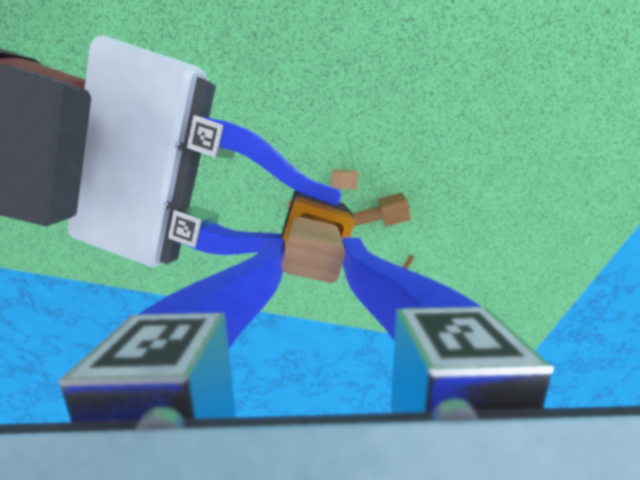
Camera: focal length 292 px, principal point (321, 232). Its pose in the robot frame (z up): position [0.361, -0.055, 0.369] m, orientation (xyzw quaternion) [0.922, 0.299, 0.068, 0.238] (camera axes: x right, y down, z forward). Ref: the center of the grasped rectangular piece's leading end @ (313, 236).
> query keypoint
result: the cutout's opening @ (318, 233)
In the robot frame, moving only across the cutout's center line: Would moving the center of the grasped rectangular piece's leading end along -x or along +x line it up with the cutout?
+x
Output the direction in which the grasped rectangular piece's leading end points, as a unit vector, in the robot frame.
[0.10, -0.21, -0.97]
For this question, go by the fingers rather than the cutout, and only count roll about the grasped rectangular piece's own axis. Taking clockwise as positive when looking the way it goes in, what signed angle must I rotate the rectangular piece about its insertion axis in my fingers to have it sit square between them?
-15°
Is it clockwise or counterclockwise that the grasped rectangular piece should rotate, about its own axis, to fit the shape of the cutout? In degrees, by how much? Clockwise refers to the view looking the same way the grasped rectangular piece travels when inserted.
clockwise, 4°
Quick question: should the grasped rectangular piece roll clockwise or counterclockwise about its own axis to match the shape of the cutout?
clockwise
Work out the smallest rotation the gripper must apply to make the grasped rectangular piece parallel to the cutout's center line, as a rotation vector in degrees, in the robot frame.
[-1, 2, -1]
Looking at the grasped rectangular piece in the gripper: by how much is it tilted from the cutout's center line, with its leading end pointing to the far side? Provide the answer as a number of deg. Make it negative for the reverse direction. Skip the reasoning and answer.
+1
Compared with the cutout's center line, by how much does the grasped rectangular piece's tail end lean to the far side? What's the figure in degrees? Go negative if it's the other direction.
-1
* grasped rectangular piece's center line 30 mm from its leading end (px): (313, 257)
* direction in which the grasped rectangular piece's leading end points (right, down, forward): [-0.02, -0.26, 0.97]
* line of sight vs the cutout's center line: 16°
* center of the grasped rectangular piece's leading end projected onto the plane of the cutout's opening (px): (313, 234)
